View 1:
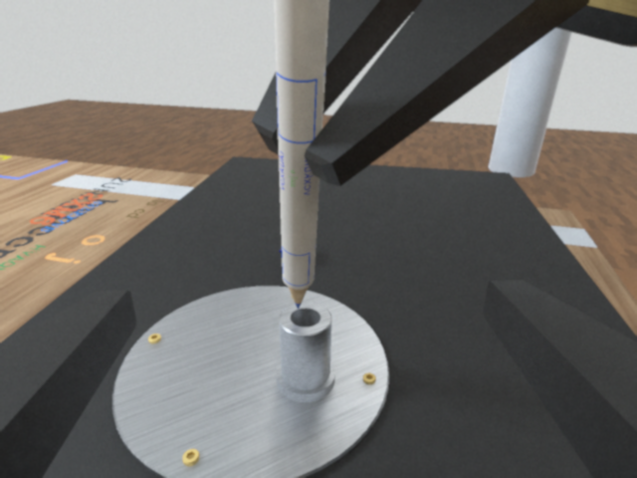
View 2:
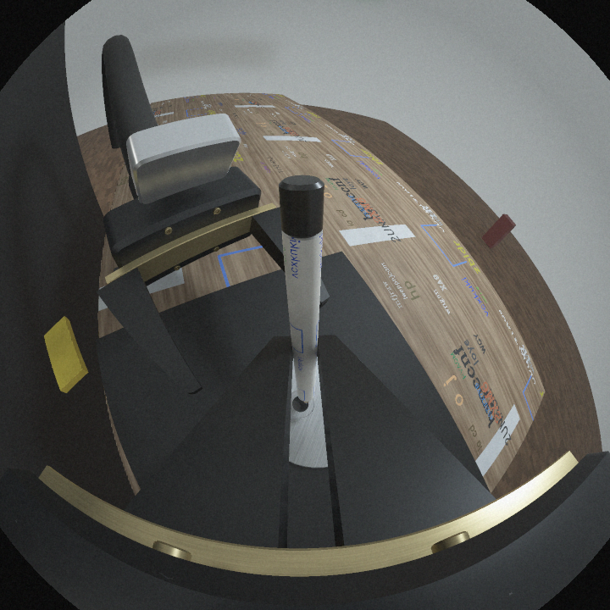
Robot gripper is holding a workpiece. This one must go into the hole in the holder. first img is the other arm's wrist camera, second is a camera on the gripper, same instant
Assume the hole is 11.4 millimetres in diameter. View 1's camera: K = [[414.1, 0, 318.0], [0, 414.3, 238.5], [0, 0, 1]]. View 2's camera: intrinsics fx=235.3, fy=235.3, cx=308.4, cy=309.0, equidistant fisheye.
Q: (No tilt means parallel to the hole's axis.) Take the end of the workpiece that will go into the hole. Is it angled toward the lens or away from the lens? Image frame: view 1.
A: Away from the lens
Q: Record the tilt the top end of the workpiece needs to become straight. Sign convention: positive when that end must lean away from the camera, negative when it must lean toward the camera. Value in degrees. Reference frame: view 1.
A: 19°
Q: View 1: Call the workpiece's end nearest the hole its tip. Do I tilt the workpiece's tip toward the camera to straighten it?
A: Yes.
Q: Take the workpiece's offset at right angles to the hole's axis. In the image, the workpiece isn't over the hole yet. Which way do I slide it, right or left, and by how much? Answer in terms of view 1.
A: Right, 2.7 mm
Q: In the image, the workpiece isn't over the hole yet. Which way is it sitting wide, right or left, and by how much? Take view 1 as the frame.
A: Left, 2.7 mm
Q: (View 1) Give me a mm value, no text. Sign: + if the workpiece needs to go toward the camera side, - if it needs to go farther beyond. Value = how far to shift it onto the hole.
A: 2.1
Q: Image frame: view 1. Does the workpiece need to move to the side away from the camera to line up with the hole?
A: No
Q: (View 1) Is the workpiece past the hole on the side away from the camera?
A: Yes
